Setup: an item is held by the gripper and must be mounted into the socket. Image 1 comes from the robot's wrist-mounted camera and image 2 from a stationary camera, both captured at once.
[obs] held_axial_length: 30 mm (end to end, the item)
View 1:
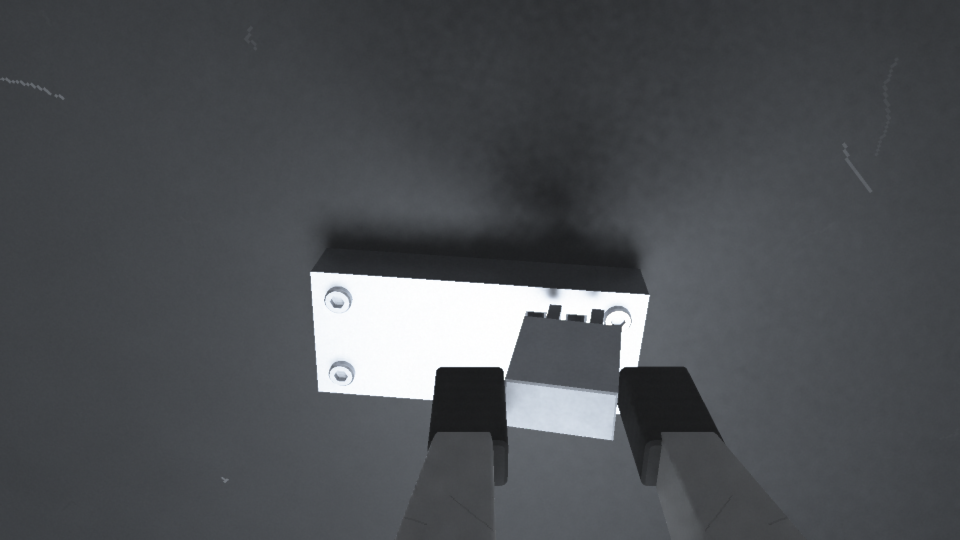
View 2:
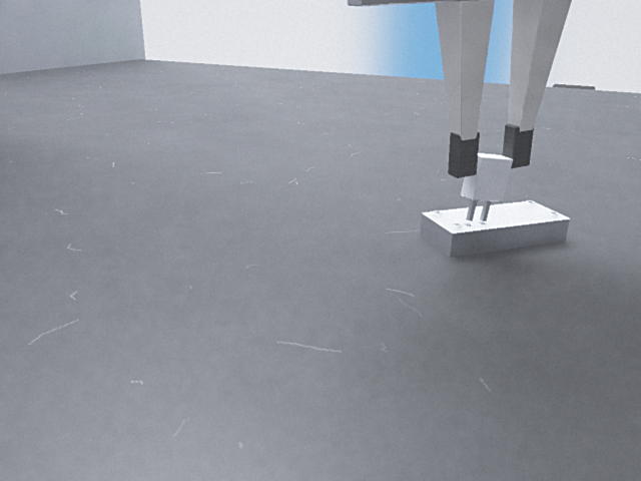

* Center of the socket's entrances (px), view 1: (555, 322)
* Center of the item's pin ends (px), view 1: (576, 312)
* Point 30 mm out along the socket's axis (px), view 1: (562, 415)
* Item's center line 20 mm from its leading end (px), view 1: (565, 371)
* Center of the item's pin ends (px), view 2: (476, 220)
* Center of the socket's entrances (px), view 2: (476, 223)
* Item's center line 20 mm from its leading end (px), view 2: (486, 178)
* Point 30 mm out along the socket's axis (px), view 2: (484, 162)
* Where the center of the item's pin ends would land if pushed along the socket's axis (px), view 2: (475, 227)
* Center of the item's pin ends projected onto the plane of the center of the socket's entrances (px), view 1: (575, 303)
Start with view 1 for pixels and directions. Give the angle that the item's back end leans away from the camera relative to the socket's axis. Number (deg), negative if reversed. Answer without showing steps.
+0.4
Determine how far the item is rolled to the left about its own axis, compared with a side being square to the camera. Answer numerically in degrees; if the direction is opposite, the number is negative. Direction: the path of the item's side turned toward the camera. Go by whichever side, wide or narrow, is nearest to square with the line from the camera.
+5.2
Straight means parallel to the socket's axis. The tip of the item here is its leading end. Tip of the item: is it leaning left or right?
Right.
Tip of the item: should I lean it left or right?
Left.
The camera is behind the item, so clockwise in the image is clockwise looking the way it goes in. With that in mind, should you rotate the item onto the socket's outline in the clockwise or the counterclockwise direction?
Rotate it in the clockwise direction.
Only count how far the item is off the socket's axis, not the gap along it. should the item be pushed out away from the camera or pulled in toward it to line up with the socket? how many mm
pushed out away from the camera, 4 mm
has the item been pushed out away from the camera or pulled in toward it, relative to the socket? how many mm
pulled in toward the camera, 4 mm
